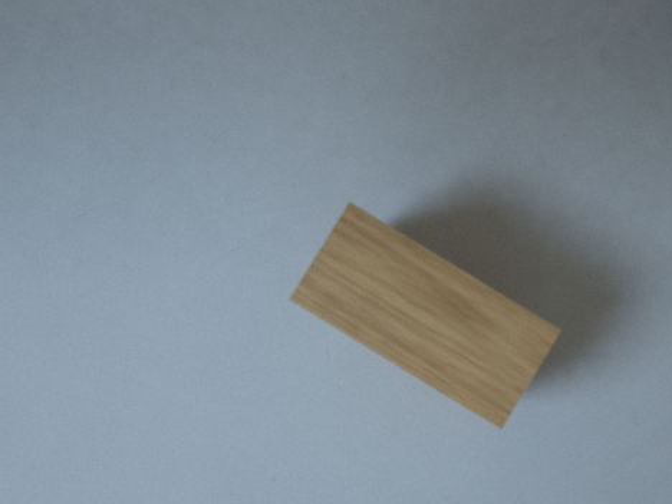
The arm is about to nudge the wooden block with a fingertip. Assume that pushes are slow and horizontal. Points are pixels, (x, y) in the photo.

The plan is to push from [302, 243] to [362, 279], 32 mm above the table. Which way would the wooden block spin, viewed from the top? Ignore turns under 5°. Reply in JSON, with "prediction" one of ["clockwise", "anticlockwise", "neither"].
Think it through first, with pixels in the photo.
In the photo, it goes mostly right.
The center of mass is at [425, 317].
The push's line passes through the center of mass.
Pushing right, through the center of mass, slides it with almost no turn.
Answer: {"prediction": "neither"}
